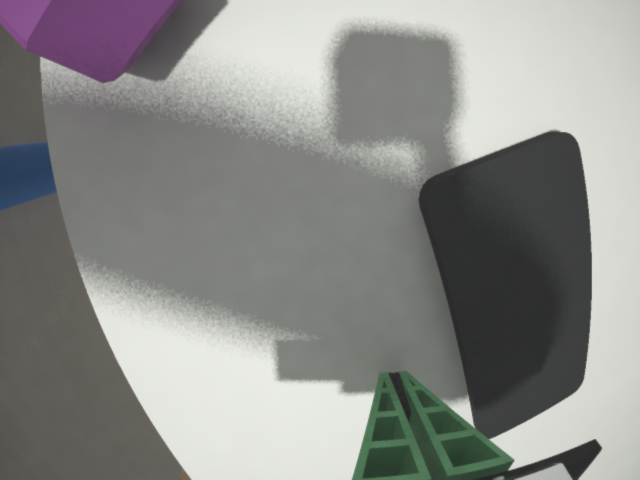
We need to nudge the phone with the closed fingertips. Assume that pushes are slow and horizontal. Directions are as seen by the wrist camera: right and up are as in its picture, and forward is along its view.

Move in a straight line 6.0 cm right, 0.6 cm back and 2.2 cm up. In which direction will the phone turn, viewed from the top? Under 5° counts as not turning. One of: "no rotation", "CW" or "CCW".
no rotation
